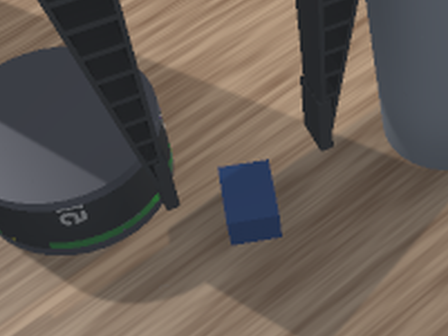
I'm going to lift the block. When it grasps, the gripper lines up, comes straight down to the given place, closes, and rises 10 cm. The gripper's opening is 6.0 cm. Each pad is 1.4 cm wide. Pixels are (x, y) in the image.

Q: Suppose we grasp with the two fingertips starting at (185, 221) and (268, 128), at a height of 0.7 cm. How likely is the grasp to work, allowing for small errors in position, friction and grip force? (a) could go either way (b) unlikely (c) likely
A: b
